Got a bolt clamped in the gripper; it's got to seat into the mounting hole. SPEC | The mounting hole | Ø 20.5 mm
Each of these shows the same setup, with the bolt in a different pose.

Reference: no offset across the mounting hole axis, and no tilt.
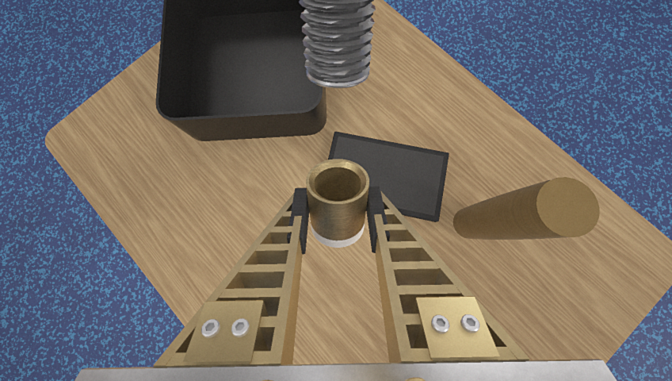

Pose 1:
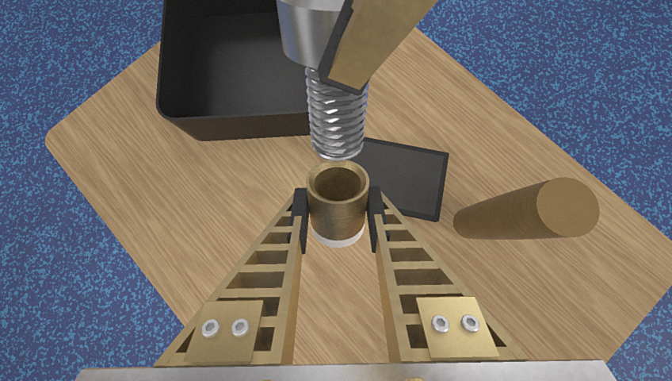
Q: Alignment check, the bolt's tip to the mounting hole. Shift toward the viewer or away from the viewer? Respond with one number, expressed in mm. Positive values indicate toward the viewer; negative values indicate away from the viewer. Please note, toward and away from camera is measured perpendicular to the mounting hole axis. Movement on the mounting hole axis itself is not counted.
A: 0.0

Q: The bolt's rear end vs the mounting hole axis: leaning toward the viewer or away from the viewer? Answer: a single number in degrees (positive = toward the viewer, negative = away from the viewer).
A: +1

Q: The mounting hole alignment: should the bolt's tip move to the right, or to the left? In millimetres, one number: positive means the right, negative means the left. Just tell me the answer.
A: +0.1

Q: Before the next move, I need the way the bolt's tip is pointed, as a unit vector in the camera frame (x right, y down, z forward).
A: [0.00, 0.67, 0.75]

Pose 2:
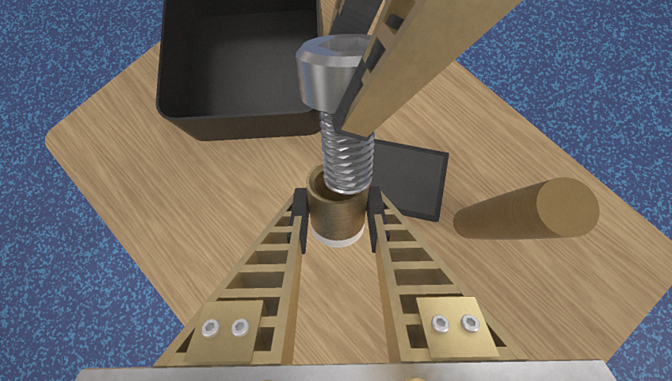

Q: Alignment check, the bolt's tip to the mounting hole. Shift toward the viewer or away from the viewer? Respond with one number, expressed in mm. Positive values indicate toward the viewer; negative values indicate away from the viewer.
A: -3.0

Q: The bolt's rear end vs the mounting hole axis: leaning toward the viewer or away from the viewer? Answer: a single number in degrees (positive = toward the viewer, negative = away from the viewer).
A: -7

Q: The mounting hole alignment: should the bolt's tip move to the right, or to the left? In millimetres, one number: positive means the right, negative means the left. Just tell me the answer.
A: -4.3

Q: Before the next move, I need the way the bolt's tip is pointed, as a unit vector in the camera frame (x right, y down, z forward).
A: [0.03, 0.77, 0.64]

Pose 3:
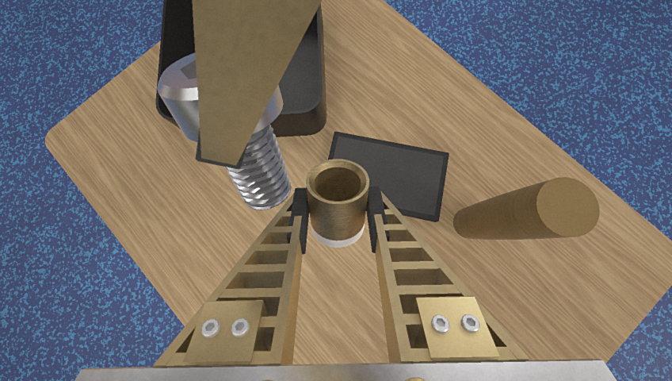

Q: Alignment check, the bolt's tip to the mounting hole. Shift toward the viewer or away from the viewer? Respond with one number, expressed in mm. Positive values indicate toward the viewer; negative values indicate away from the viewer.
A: -4.5

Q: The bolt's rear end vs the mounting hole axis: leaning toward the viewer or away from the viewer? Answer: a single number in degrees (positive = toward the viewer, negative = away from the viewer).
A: -2

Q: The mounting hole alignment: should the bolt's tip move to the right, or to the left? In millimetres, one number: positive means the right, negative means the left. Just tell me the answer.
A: +29.0

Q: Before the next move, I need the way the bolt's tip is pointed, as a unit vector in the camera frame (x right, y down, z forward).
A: [0.12, 0.68, 0.72]

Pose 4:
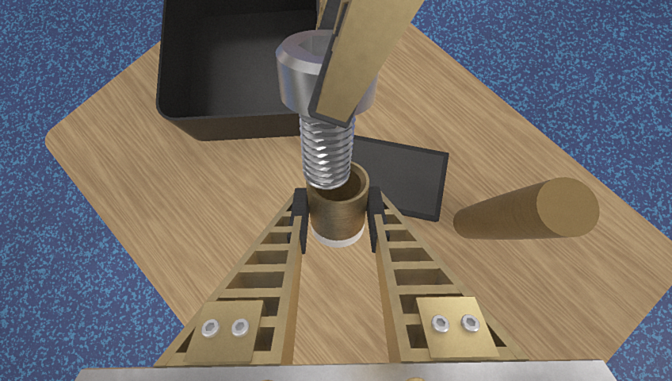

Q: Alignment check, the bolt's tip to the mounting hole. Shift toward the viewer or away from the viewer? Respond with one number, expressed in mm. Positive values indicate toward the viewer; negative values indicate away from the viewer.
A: +0.6

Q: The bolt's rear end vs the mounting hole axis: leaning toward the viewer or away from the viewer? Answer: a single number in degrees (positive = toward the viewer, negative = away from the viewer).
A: -1

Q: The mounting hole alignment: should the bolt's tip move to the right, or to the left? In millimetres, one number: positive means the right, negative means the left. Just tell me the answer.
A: +4.7

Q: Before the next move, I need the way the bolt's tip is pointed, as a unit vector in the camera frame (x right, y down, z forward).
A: [-0.04, 0.69, 0.72]

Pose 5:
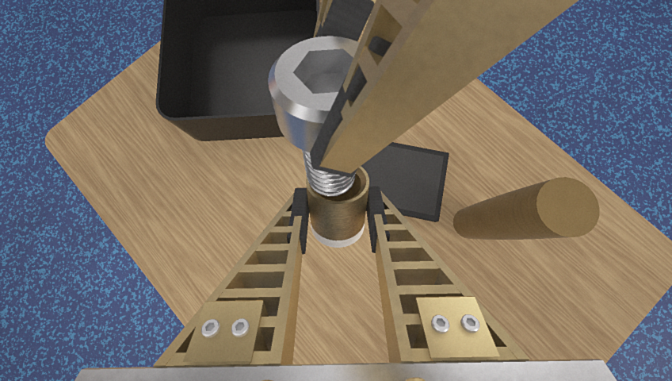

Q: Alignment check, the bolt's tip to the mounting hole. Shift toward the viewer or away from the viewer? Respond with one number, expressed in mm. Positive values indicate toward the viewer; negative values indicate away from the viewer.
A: -2.5

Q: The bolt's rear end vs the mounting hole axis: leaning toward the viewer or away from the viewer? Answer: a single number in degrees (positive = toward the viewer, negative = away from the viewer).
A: +15

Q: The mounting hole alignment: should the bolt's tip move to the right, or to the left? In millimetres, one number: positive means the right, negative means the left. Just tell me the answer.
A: +2.7

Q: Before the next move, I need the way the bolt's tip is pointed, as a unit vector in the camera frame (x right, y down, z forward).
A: [-0.01, 0.47, 0.88]

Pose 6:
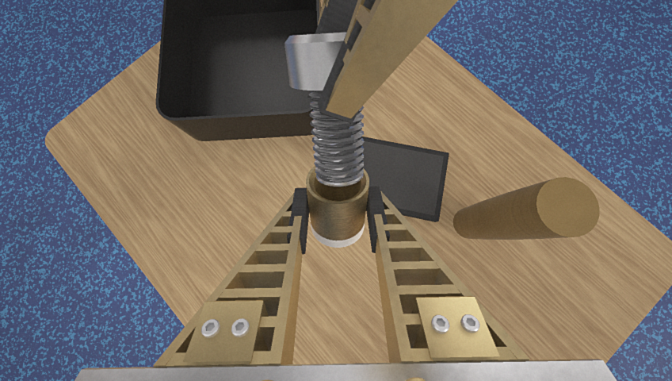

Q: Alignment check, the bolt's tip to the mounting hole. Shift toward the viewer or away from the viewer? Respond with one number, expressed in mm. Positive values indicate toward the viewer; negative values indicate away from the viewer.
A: -2.7

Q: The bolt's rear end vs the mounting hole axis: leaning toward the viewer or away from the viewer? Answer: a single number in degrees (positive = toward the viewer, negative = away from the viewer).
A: -18

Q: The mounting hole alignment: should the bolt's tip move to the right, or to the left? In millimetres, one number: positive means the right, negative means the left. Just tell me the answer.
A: -0.9

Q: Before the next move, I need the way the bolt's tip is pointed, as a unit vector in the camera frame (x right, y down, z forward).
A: [0.05, 0.87, 0.49]

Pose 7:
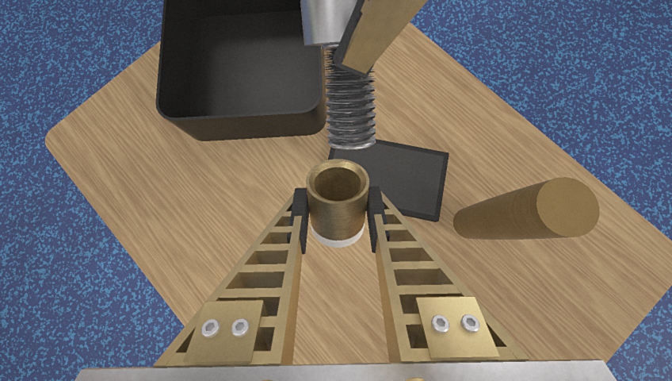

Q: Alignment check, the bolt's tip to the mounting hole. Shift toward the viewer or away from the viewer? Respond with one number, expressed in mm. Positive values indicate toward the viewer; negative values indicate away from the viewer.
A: +6.9

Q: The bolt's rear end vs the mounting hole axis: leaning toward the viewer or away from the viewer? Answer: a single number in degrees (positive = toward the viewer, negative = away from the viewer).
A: -21

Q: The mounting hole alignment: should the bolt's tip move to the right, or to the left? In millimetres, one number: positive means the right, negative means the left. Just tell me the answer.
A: -5.5

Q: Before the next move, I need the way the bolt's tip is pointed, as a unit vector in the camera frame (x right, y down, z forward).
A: [0.05, 0.90, 0.43]
